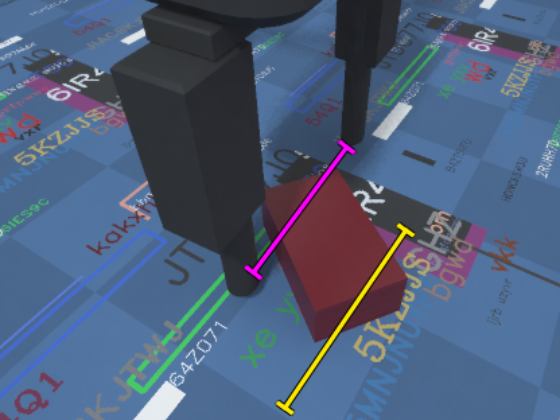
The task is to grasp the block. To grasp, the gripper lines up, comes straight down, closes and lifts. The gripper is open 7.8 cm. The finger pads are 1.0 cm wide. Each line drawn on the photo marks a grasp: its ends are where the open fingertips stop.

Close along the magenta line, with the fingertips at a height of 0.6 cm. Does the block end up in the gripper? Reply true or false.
false
